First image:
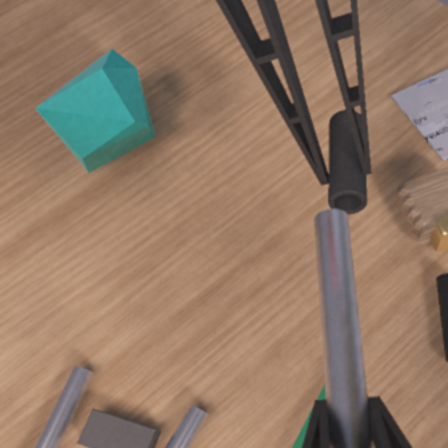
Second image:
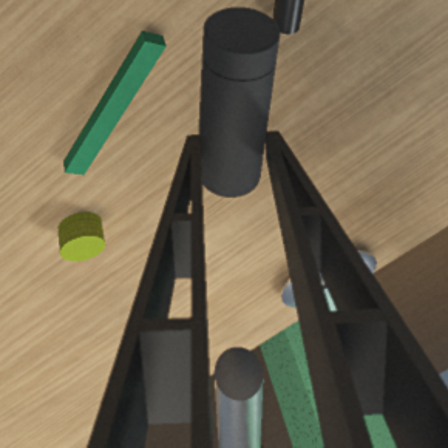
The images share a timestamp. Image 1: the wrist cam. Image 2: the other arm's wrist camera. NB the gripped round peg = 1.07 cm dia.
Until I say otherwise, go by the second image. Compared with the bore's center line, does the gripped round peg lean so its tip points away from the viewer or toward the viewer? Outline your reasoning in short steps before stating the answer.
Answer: Tip at (238, 372)
30 mm back along its center line: (239, 428)
If it were straight, that would be at (230, 431)
The difference has a component of 4.8 px away from the viewer
At about 4.75 px/mm, that's 4.8 / 4.75 = 1.0 mm
Its tail end leans asin(1.0 / 30) = 2° that way, so its tip points toward the viewer
Answer: toward
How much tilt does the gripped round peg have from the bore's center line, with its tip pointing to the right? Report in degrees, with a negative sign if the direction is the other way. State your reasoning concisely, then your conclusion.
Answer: Tip at (238, 372)
30 mm back along its center line: (239, 428)
If it were straight, that would be at (230, 431)
The difference has a component of 8.8 px to the right
At about 4.14 px/mm, that's 8.8 / 4.14 = 2.1 mm
Its tail end leans asin(2.1 / 30) = 4° that way, so its tip points to the left
Answer: -4
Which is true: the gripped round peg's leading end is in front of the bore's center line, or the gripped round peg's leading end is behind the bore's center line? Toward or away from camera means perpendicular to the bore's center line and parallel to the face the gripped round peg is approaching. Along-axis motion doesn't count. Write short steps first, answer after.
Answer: The second image: tip at (238, 372), bore at (228, 171)
The first image: tip at (331, 219), bore at (347, 203)
Let g be the gap along the axis, d the offset away from the second image's camera, and s the offset to the right in the second image
s ≈ 7.3 mm
In the second image it looks 41.2 mm out along the axis: 0.64 g - 0.77 d + 0.03 s = 41.2
In the first image it looks 4.6 mm out along the axis: 0.81 g + 0.54 d - 0.24 s = 4.6
Solving: g = 27.9 mm, d = -30.1 mm
Answer: in front
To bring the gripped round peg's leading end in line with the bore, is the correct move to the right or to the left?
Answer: left
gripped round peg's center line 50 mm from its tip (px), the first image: (345, 378)
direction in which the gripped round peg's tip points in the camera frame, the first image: [-0.05, -0.88, 0.48]
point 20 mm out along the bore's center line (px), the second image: (223, 224)
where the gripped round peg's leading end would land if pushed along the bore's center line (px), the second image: (248, 302)
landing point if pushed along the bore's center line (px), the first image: (331, 149)
